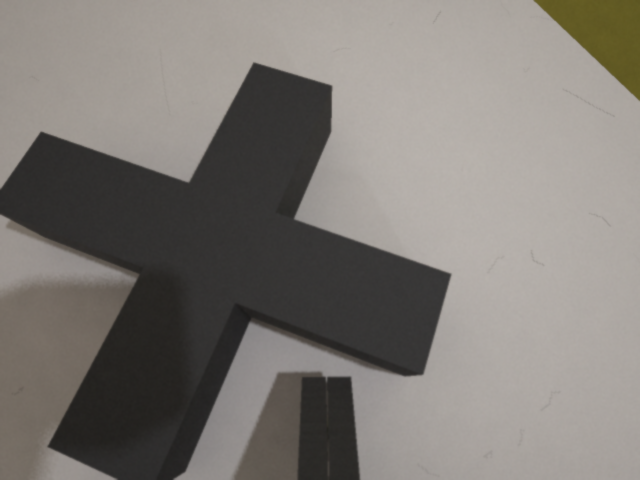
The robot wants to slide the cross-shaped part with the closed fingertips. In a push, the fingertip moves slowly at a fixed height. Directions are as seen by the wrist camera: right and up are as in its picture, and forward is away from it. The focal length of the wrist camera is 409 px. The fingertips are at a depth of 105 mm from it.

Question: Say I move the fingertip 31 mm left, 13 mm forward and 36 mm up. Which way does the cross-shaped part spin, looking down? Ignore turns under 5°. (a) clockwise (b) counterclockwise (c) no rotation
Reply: c
